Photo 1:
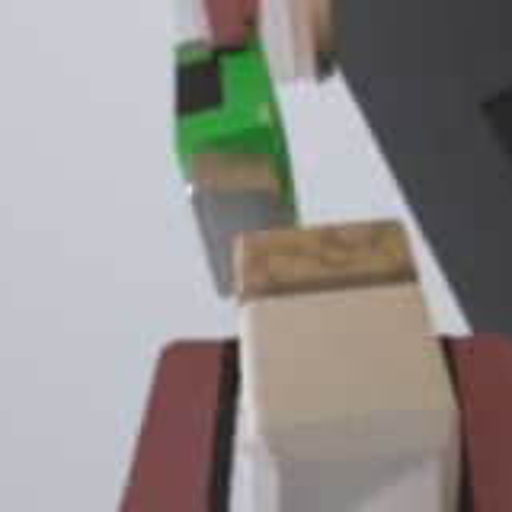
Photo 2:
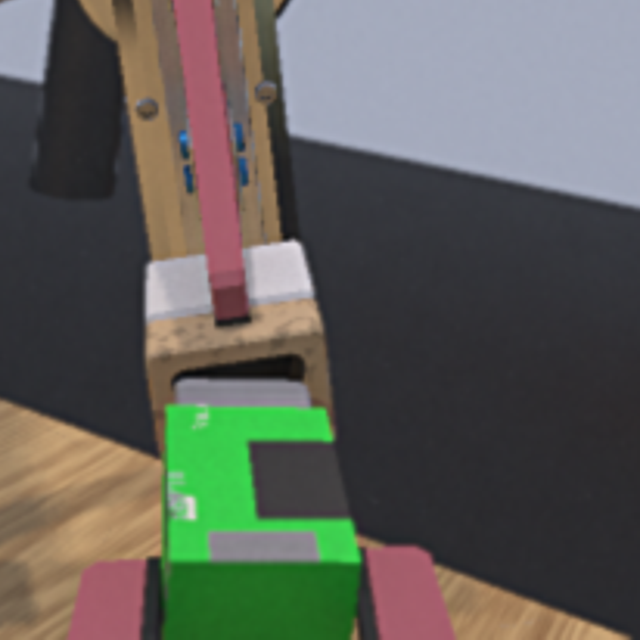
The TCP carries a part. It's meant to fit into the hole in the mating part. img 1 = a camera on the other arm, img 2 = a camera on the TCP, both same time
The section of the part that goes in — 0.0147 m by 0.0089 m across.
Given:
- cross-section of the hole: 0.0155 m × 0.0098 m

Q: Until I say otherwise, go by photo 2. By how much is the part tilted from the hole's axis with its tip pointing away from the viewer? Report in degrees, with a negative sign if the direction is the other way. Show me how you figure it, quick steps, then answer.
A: If it were straight, the part would be seen about 35° from end-on
It's seen about 35° from end-on
Its back end leans 35 - 35 = 0°
Final answer: 0

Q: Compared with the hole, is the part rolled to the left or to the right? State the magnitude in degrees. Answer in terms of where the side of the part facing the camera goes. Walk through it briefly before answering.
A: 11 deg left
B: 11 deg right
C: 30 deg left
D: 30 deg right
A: Across its tip, its midline runs from (175, 414) to (300, 416)
Matched to the hole, that would run from (176, 425) to (300, 405)
So it's rolled about 11° to the right
Final answer: B

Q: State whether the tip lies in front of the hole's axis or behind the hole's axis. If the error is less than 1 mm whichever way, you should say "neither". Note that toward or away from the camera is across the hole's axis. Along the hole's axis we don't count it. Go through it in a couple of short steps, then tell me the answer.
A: Photo 2: tip at (238, 415), hole at (242, 400)
Photo 1: tip at (244, 236), hole at (322, 319)
Let g be the gap along the axis, d the offset away from photo 2's camera, and s the offset to the right in photo 2
s ≈ -0.6 mm
In photo 2 it looks 1.4 mm out along the axis: 0.57 g + 0.82 d = 1.4
In photo 1 it looks 9.1 mm out along the axis: 0.67 g - 0.08 d - 0.74 s = 9.1
Solving: g = 12.1 mm, d = -6.7 mm
Final answer: In front

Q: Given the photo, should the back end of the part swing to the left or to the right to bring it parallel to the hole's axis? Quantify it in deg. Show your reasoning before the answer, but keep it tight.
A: Tip at (238, 415)
20 mm back along its center line: (253, 550)
If it were straight, that would be at (253, 550)
The difference has a component of 0.0 px to the left
At about 10.83 px/mm, that's 0.0 / 10.83 = 0.0 mm
Its back end leans asin(0.0 / 20) = 0° that way
Final answer: 0 deg

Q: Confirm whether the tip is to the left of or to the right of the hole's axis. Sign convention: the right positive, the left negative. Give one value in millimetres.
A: -0.6
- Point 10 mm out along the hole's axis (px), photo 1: (310, 248)
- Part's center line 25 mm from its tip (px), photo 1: (232, 102)
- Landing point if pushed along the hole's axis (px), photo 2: (231, 351)
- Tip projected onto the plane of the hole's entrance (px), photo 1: (251, 322)
